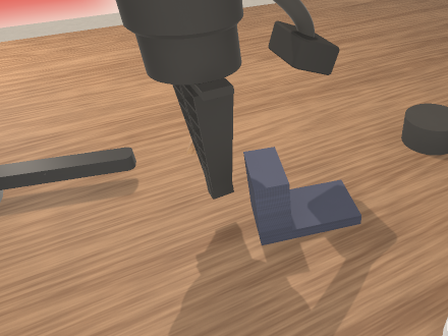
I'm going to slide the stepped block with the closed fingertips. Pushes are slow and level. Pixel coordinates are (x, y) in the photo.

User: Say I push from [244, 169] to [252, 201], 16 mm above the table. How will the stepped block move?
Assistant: It slides, and turns counterclockwise by about 25° (seen from above).

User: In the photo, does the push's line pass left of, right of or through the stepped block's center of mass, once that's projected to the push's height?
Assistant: Left of it

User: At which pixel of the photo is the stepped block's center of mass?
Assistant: [283, 199]
